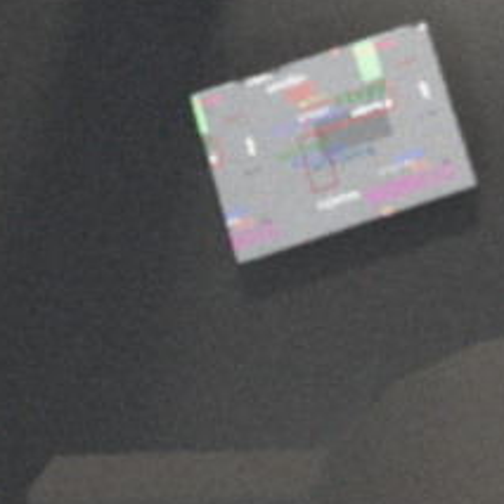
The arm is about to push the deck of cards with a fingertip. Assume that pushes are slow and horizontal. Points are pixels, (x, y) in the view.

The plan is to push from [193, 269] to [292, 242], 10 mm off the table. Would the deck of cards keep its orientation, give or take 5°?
No.
